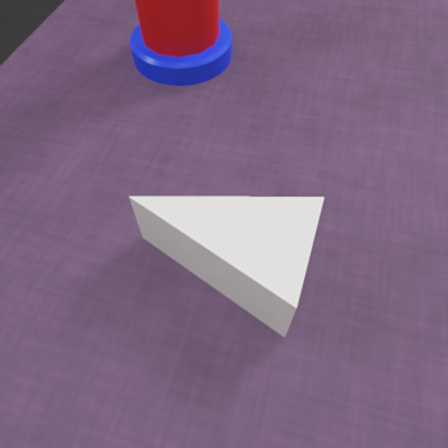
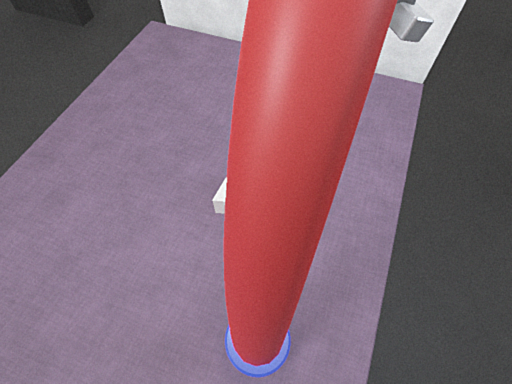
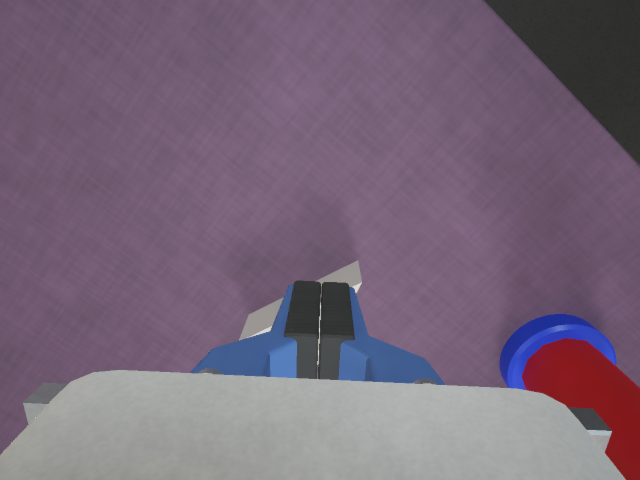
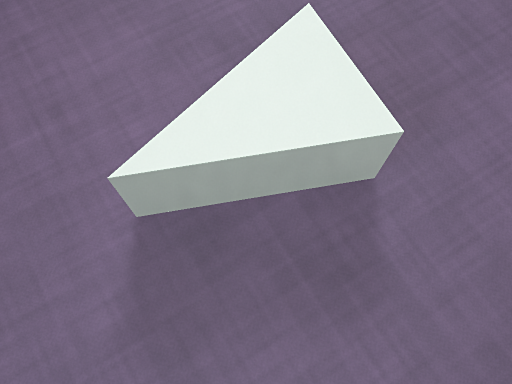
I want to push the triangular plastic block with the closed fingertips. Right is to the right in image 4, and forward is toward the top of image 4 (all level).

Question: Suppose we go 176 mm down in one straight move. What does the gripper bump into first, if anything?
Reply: Nothing
